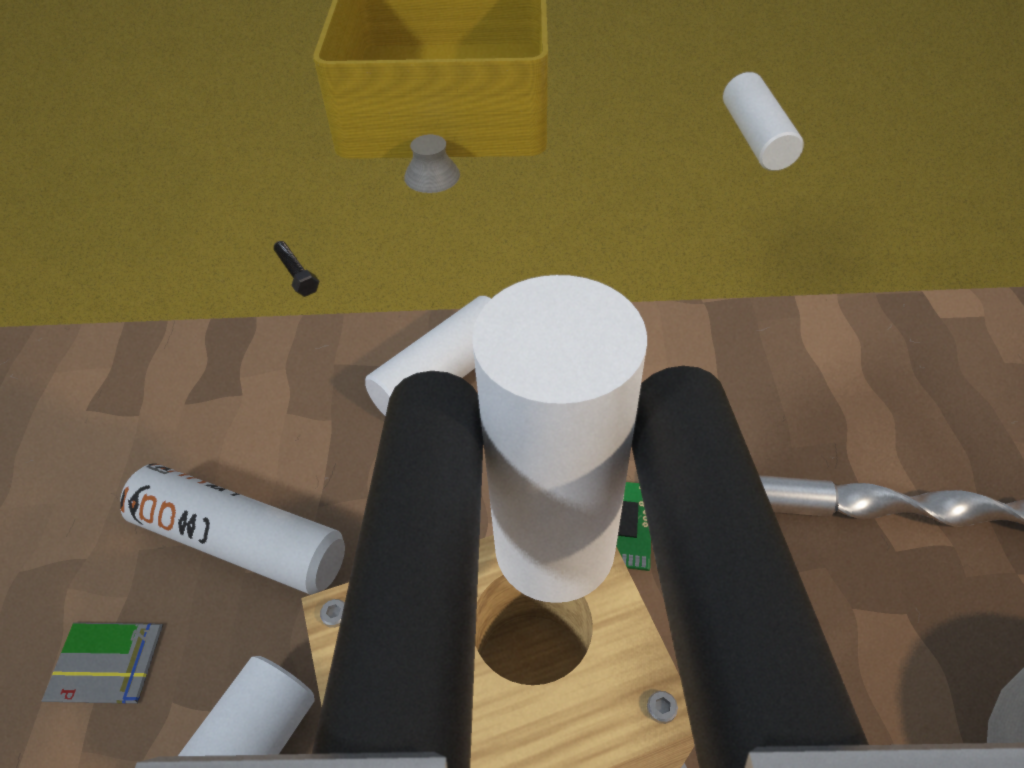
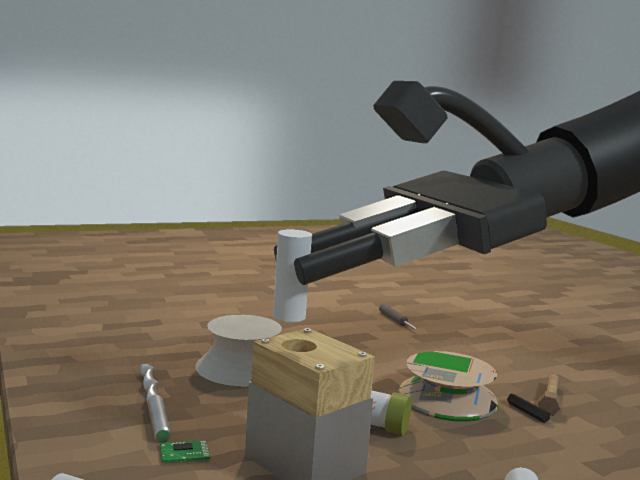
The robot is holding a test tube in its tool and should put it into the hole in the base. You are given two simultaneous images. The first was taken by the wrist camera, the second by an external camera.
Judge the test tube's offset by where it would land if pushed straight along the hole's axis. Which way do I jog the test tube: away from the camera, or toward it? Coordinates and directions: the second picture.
toward
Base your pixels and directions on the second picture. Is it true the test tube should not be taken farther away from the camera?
Yes
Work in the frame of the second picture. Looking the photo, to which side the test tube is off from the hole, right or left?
Left
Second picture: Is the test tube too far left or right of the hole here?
left
